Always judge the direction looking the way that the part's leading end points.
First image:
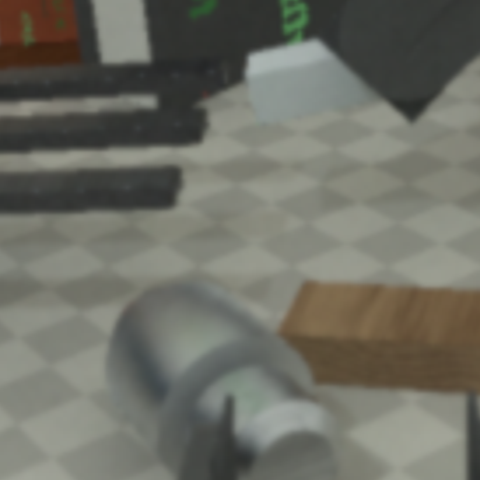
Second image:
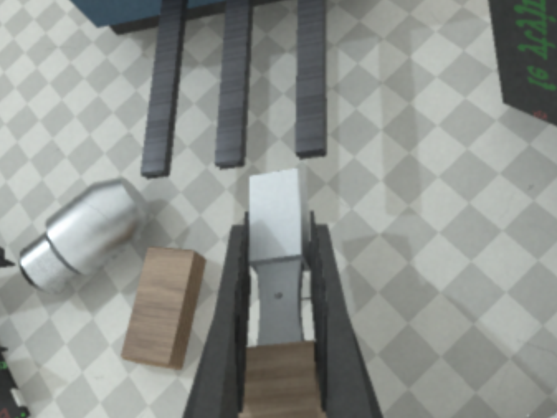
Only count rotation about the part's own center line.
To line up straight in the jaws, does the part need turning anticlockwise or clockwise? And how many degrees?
15° clockwise
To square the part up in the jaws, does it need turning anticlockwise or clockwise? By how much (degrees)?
15° clockwise
